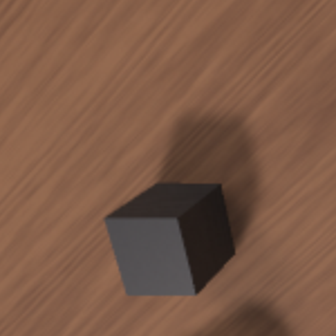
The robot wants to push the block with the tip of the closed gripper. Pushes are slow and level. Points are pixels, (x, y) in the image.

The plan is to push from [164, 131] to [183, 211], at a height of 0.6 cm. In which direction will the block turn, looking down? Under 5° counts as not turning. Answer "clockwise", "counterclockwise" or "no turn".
no turn
